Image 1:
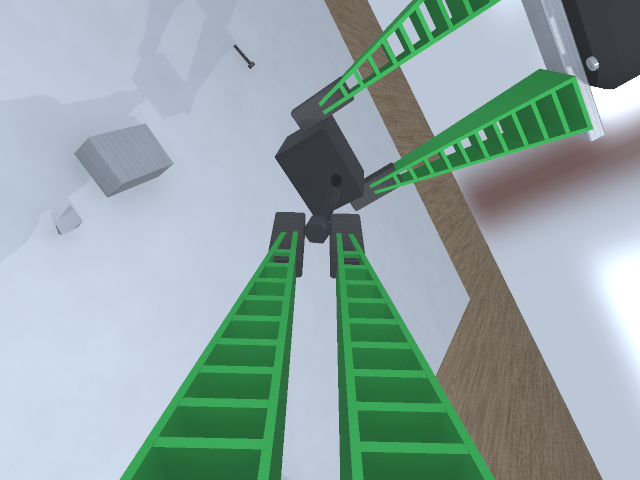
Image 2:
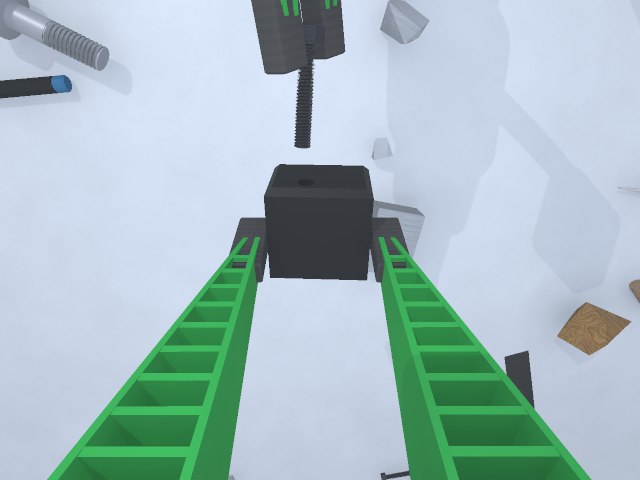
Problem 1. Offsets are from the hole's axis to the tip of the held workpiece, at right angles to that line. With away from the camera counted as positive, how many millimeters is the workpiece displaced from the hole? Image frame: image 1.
1 mm
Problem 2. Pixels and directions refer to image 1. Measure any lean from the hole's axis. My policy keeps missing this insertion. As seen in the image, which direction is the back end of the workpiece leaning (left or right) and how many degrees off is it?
Left, 7 degrees
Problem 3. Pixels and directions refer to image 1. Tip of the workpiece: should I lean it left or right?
Left.
